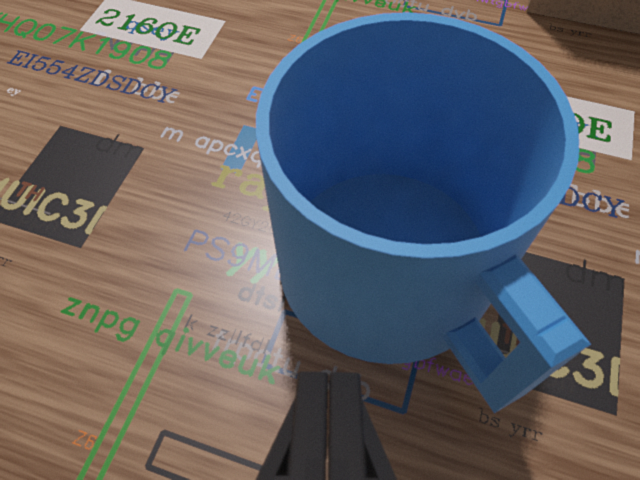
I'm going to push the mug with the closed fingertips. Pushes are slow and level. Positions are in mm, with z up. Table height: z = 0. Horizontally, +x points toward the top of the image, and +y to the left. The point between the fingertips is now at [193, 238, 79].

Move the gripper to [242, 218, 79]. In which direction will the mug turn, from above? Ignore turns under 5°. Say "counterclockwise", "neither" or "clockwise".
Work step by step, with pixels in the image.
The push goes from [328, 391] to [402, 201].
In the image, it goes mostly up.
The center of mass is at [403, 225]. Projected to the push's height, it's at [424, 142].
The push's line passes through the center of mass.
Pushing up, through the center of mass, slides it with almost no turn.
Answer: neither

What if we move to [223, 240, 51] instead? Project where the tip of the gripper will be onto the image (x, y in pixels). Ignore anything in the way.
[317, 311]

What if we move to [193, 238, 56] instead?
[328, 414]
